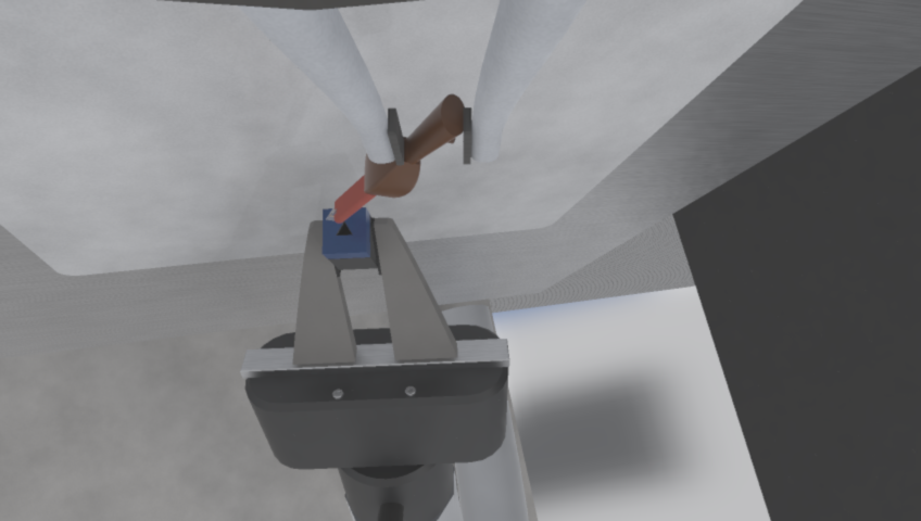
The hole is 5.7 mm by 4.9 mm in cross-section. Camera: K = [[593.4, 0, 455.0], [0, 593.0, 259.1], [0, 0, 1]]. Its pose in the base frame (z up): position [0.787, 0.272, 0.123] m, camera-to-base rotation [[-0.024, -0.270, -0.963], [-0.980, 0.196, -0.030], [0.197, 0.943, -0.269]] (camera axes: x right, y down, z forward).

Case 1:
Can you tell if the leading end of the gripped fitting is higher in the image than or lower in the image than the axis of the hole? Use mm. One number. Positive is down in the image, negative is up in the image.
-4
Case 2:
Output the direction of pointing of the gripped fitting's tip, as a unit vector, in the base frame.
[-0.86, 0.48, -0.14]
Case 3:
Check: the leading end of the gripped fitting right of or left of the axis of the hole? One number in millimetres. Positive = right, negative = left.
-4
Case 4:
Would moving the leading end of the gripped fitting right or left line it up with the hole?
Right
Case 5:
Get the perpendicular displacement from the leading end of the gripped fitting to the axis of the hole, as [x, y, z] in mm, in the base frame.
[-0.4, -3.0, 5.1]
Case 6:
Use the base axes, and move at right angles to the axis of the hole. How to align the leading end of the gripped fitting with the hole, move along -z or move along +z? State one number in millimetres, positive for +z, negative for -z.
5
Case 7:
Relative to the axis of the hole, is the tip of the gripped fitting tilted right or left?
Left
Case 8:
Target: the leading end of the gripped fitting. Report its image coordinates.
(332, 216)
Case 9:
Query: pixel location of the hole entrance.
(344, 230)
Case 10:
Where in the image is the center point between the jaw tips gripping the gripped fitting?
(433, 153)
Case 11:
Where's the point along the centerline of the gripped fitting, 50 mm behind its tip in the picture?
(383, 174)
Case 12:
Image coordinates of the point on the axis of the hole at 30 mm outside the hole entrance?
(326, 207)
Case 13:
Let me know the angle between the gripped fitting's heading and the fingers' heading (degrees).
29 degrees
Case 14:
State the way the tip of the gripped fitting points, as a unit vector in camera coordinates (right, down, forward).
[-0.48, 0.19, 0.86]
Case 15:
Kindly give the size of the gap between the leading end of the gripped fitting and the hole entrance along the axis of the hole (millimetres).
3 mm
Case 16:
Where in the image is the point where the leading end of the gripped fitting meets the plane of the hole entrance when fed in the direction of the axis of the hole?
(334, 219)
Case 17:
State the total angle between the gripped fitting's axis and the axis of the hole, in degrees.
29 degrees
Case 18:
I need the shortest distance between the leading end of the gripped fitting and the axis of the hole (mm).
6 mm
